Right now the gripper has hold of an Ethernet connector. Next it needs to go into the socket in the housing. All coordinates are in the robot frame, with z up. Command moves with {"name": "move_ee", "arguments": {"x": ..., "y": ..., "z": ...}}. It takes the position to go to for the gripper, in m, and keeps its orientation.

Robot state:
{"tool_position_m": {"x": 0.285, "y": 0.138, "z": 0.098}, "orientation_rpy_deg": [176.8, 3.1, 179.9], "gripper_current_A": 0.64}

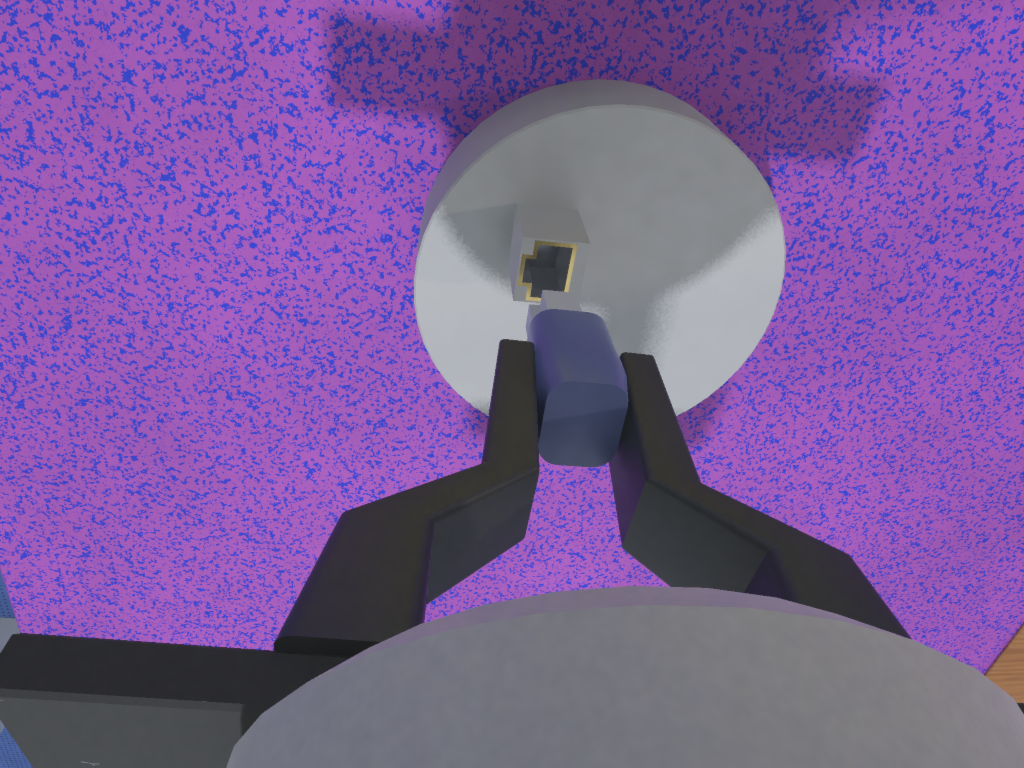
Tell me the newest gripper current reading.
0.64 A

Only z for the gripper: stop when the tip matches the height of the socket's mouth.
{"name": "move_ee", "arguments": {"x": 0.285, "y": 0.138, "z": 0.086}}
